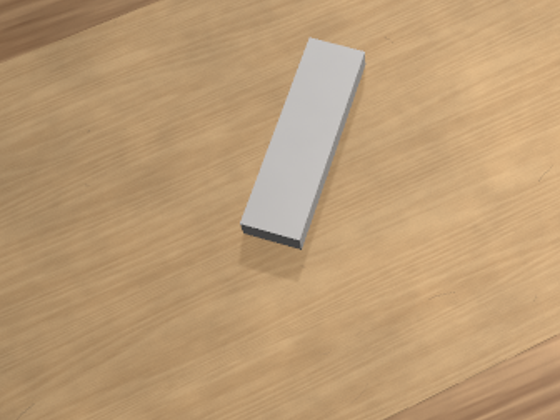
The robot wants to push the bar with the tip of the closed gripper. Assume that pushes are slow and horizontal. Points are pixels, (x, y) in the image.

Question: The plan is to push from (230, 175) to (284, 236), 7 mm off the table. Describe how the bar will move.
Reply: It slides, and turns counterclockwise by about 20° (seen from above).
